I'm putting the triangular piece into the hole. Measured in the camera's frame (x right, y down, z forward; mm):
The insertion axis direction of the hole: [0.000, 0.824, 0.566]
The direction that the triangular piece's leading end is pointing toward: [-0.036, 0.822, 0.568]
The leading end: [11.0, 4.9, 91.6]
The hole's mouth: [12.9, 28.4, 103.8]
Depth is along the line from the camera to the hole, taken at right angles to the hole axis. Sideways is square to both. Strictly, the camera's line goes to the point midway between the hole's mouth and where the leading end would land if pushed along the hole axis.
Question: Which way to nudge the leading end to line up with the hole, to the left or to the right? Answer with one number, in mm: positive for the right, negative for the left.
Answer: 2.4
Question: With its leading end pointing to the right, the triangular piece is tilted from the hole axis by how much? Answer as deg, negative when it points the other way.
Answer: -2
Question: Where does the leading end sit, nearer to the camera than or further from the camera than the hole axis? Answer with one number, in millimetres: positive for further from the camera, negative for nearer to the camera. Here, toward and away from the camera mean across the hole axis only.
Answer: 2.9
